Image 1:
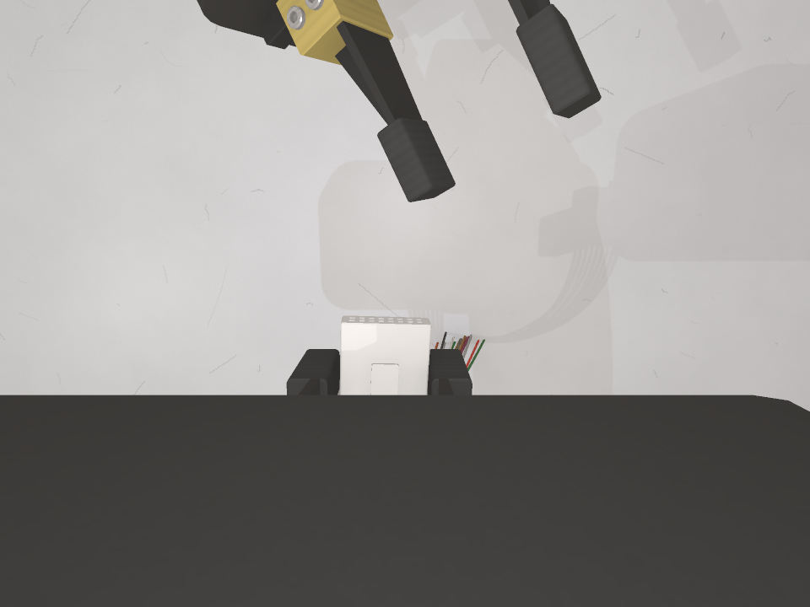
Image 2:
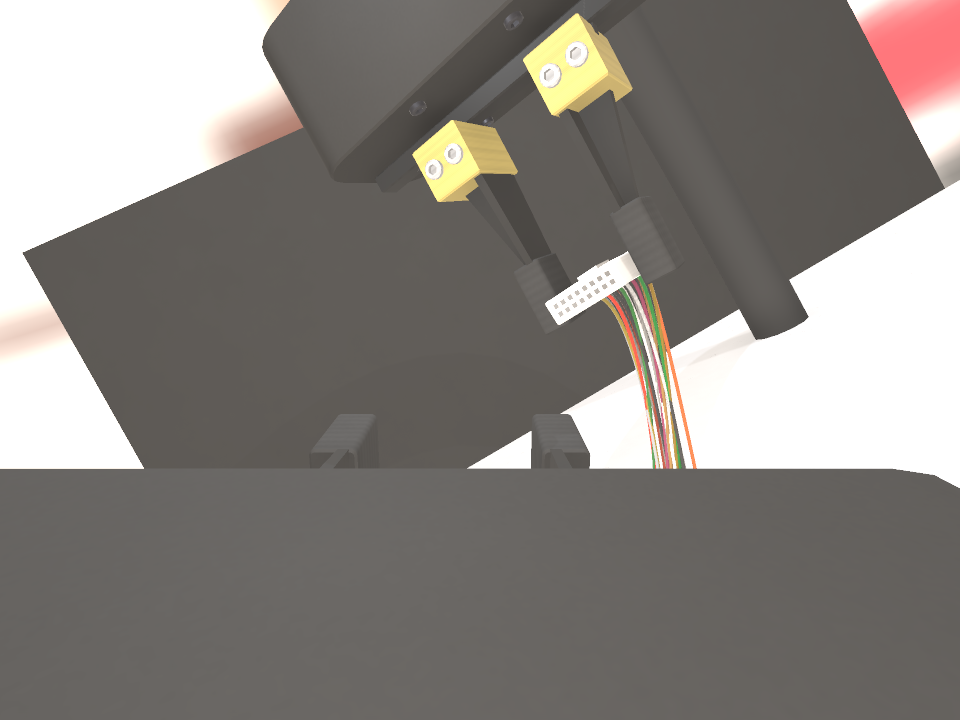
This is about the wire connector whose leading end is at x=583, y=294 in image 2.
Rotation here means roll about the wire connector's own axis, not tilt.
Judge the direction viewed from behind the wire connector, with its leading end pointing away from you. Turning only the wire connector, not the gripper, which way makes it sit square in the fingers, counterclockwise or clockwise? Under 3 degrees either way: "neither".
counterclockwise
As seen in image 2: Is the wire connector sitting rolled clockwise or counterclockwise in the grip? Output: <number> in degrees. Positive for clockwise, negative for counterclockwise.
-4
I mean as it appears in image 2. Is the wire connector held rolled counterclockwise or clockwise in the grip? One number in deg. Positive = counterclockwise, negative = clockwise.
4
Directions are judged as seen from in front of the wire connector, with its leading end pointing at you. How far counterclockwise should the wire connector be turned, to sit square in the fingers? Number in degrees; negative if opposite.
-4
